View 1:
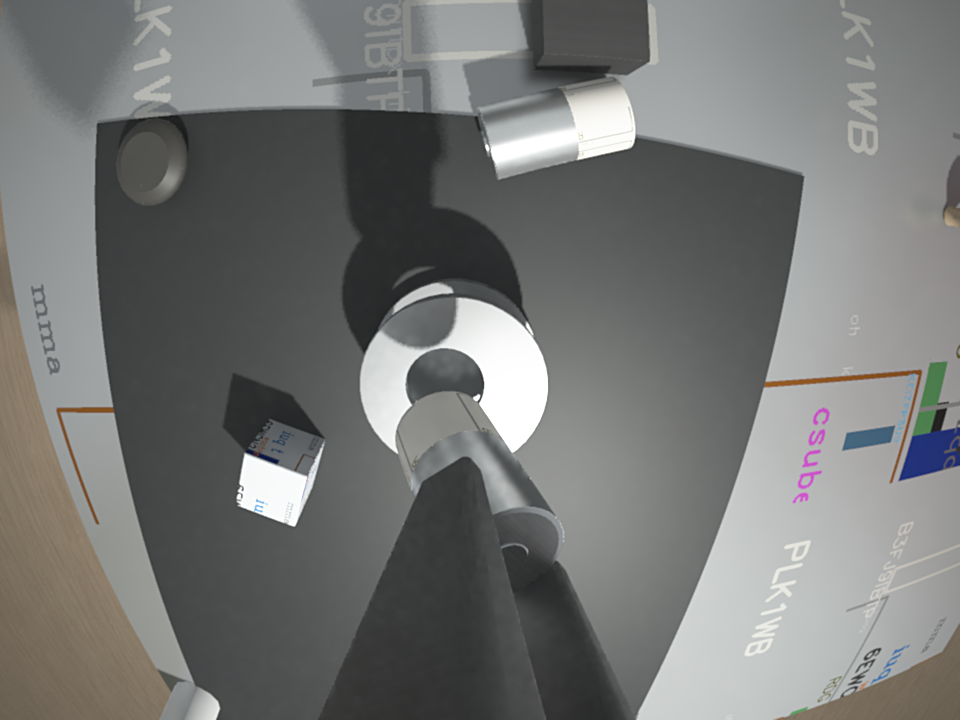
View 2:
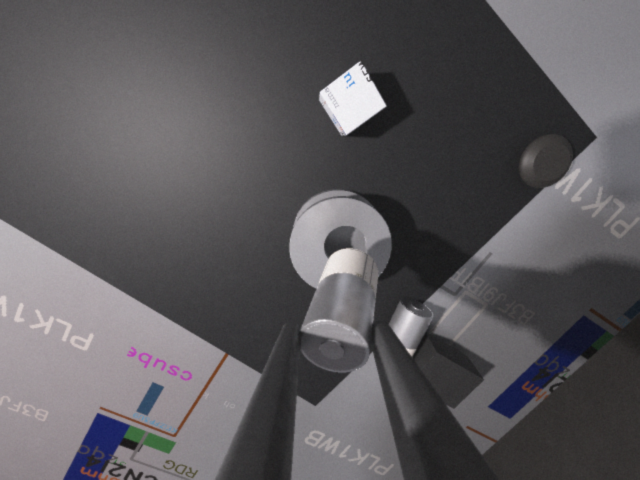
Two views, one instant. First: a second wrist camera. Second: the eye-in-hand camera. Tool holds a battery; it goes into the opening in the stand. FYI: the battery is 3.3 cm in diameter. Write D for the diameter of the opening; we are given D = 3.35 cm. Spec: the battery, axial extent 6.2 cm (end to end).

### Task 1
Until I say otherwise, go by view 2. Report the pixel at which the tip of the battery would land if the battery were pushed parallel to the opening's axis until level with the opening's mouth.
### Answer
[345, 246]
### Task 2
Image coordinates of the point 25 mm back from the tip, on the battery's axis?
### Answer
[345, 296]
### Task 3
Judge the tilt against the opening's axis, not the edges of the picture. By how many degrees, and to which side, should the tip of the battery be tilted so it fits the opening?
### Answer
17° to the left
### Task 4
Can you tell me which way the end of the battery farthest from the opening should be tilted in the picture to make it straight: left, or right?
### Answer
Right
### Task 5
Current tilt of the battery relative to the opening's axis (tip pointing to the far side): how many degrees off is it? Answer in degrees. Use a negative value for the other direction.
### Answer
-6
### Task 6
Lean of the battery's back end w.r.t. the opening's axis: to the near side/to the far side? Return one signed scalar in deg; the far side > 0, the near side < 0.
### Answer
6
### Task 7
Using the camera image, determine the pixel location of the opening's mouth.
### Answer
[345, 246]
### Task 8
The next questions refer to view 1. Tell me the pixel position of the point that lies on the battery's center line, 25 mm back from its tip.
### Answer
[463, 476]
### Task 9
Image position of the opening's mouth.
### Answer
[445, 386]
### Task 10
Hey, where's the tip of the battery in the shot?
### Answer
[442, 433]
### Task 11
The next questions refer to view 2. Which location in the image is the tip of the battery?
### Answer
[351, 270]
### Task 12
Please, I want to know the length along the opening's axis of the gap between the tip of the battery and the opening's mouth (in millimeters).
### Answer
43.7 mm
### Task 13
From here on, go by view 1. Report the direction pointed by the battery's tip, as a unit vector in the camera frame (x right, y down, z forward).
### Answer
[-0.32, -0.41, 0.86]
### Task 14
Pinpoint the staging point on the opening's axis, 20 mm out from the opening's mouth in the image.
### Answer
[443, 405]
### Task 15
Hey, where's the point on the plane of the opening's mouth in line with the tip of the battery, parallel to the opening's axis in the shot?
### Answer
[445, 386]
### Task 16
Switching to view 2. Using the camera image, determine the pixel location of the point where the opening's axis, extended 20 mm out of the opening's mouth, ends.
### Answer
[348, 256]
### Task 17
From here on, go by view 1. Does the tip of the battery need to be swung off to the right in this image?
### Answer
Yes.
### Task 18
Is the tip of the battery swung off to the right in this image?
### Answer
No.
